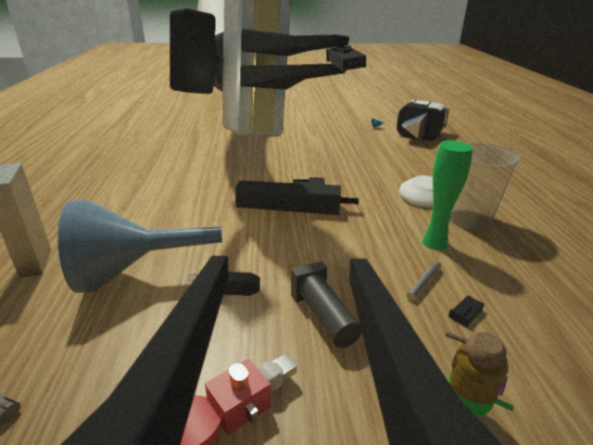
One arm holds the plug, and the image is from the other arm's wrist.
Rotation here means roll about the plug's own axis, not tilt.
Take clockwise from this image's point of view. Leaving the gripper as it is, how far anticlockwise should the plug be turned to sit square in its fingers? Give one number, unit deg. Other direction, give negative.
-13
